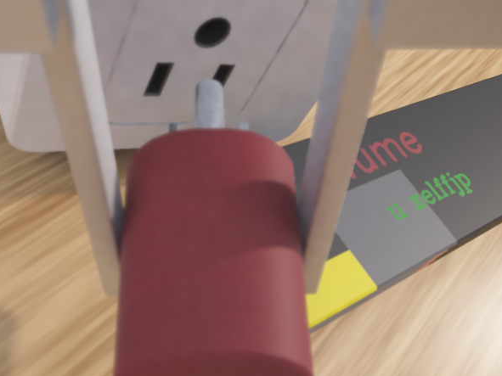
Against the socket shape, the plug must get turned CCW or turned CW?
CW
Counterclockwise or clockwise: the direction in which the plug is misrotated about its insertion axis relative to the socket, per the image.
counterclockwise
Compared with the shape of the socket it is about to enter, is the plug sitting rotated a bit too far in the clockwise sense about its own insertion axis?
No
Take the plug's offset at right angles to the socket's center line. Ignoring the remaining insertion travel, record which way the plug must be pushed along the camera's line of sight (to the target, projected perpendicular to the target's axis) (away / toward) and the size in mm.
Toward, 3.6 mm
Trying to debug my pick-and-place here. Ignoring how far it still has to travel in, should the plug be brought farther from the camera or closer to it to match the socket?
Closer
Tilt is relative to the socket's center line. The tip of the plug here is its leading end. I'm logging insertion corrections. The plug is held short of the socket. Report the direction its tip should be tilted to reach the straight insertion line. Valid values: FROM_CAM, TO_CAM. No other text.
TO_CAM
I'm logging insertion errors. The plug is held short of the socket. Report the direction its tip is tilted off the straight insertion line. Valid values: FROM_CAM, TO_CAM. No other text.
FROM_CAM
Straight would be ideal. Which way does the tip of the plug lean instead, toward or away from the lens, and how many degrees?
Away from the lens, 13°
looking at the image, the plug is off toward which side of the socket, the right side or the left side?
the left side
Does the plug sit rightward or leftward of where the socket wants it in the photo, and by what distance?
Leftward, 2.5 mm
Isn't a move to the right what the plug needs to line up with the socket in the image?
Yes
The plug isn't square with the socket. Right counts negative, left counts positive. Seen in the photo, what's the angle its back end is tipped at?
16°
